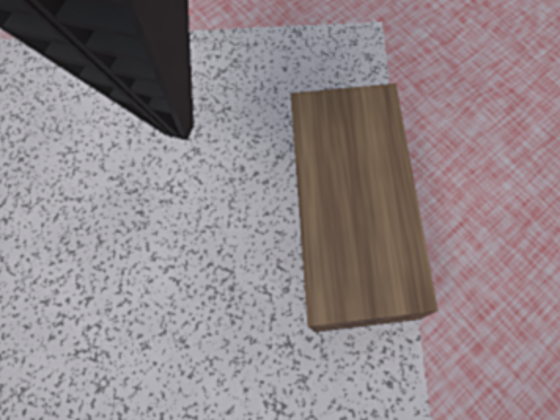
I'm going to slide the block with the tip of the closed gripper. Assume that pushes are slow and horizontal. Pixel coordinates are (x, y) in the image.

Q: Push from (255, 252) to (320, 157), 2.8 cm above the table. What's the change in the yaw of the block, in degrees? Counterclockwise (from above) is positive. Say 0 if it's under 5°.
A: -19
